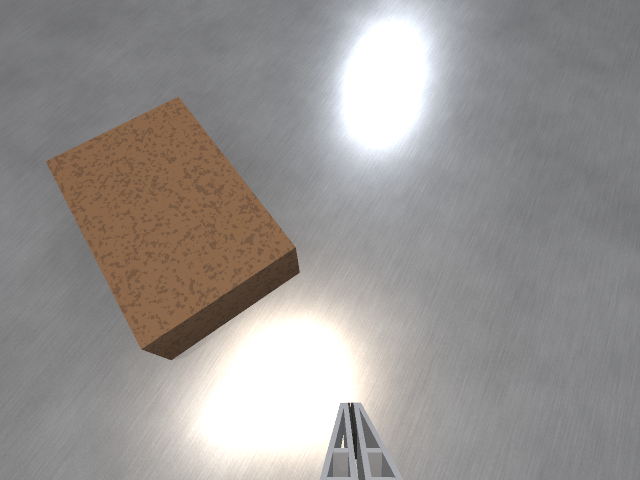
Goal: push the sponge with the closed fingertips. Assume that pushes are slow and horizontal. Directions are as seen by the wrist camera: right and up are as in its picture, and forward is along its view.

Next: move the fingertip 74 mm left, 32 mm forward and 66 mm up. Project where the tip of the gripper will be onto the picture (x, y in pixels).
(183, 236)

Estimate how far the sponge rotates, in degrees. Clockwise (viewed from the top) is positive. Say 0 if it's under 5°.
0
